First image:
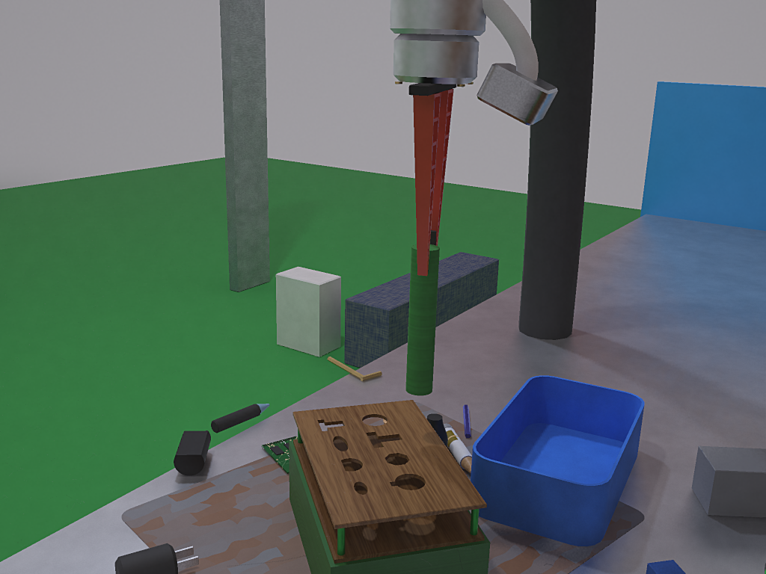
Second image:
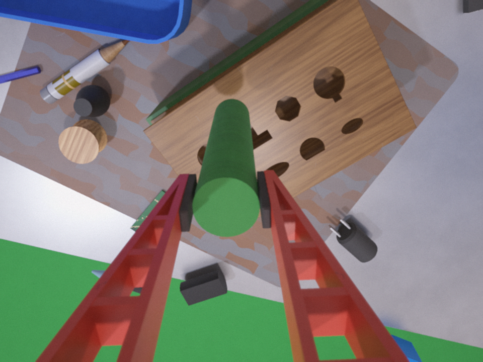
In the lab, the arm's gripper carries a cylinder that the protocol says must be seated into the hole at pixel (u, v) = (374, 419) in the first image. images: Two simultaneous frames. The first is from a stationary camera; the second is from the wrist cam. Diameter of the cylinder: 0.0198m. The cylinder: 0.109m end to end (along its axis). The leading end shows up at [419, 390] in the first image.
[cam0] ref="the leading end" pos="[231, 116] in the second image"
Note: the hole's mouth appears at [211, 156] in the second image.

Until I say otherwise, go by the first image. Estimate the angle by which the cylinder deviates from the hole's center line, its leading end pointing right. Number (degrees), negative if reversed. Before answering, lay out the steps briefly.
Leading end at [419, 390]
50 mm back along its center line: [421, 326]
If it were straight, that would be at [421, 326]
The difference has a component of 0.2 px right
At about 1.39 px/mm, that's 0.2 / 1.39 = 0.1 mm
Its back end leans asin(0.1 / 50) = 0° that way
Final answer: 0

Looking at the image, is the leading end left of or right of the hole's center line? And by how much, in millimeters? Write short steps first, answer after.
Leading end at [419, 390], hole at [374, 419]
Gap along the axis ≈ 38.4 mm
Pushed straight in, it lands at [417, 436]
Its miss has a component of 42.8 px right
Scale that way ≈ 1.3 px/mm
Offset = 42.8 / 1.3 = 32.9 mm
Final answer: Right, 32.9 mm

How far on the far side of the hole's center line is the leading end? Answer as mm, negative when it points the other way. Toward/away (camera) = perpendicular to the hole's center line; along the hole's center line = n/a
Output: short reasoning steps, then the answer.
The first image: leading end at [419, 390], hole at [374, 419]
The second image: leading end at [231, 116], hole at [211, 156]
Let g be the gap along the axis, d the offset away from the first image's camera, and s the offset to the right in the first image
s ≈ 33.0 mm
In the first image it looks 22.5 mm out along the axis: 0.89 g + 0.46 d - 0.01 s = 22.5
In the second image it looks 7.9 mm across the axis (right is positive): -0.9 d - 0.43 s = 7.9
Solving: g = 38.3 mm, d = -24.5 mm
Final answer: -24.5

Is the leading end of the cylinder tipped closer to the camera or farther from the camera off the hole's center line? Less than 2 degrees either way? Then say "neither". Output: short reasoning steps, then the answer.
If it were straight, the cylinder would be seen about 65° from end-on
It's seen about 66° from end-on
Its back end leans 66 - 65 = 1° farther from the camera, so its leading end points closer to the camera
Final answer: neither
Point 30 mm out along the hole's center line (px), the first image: [375, 384]
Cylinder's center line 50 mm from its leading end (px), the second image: [230, 144]
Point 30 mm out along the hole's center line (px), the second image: [208, 173]
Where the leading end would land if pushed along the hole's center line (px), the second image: [232, 101]

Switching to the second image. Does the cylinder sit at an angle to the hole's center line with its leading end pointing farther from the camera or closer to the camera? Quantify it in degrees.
0 degrees

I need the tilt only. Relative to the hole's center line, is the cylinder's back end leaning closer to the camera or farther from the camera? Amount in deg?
0 degrees
